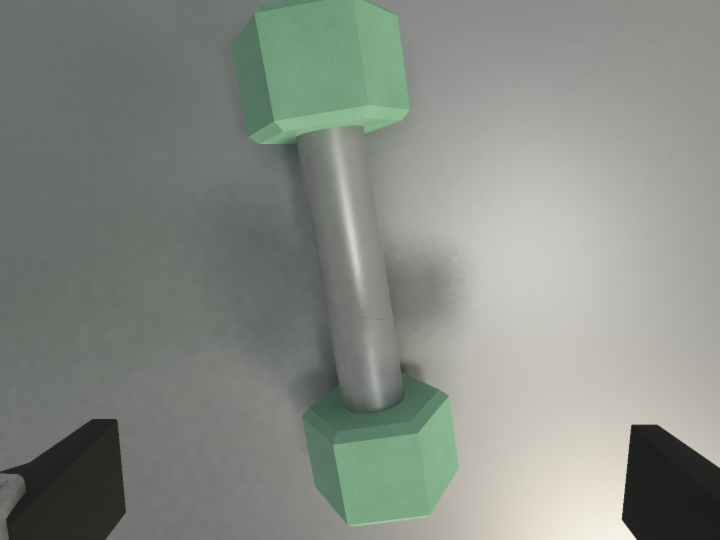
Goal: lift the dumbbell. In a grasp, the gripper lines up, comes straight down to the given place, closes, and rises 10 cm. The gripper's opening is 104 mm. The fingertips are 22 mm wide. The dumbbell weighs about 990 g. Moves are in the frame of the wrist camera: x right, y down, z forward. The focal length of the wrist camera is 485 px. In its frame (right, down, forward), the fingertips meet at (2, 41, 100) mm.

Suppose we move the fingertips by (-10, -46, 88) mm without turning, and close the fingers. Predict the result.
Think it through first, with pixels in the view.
Open fingertips: (207, 258) and (474, 259)
Their height above the table: 13 mm
Way in: clear.
The fingers overlap it by 23 mm from their tips.
Width at the pads: 26 mm
Once gripped, the pads press on it about 5° from head-on.
Weight: about 990 g
Center of mass: (352, 271), 3 mm horizontally from the middle of where it's gripped
The pads can hold that.
Answer: It's held firmly, and lifts cleanly.

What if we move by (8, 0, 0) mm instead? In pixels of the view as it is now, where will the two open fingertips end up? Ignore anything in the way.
(160, 467) and (666, 473)

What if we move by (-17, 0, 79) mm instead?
(181, 380) and (462, 383)
